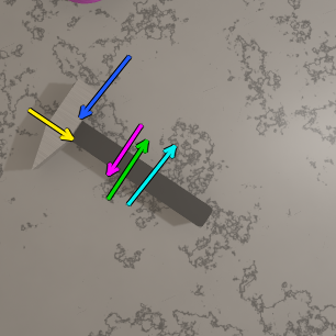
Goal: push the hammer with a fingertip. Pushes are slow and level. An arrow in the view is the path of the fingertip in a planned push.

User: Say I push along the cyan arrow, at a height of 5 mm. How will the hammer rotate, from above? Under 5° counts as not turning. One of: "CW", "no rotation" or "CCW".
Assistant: CCW
